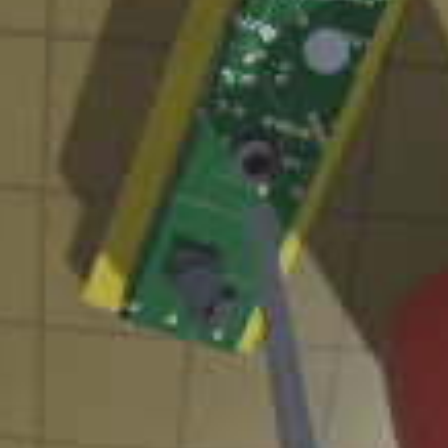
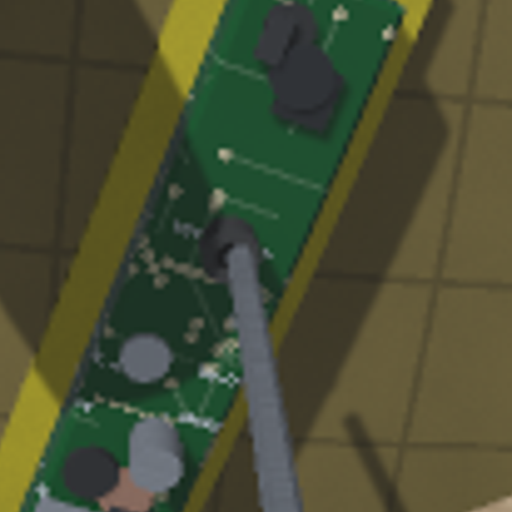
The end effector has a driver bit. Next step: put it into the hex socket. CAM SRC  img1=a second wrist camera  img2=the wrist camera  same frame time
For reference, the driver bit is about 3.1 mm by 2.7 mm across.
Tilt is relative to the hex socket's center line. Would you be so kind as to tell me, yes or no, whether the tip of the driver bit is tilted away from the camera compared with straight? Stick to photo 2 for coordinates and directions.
No
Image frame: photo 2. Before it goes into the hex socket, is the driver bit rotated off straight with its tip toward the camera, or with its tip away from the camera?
It's rotated with its tip toward the camera.
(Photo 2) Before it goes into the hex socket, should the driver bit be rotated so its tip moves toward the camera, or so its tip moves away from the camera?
It should be rotated so its tip moves away from the camera.
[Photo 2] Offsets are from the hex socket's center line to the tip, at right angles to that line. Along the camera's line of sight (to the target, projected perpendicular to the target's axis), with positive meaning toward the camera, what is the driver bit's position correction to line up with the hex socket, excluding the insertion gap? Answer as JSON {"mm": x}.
{"mm": -3.0}
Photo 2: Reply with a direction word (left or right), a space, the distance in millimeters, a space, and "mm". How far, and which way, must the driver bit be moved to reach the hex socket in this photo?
left 1.0 mm
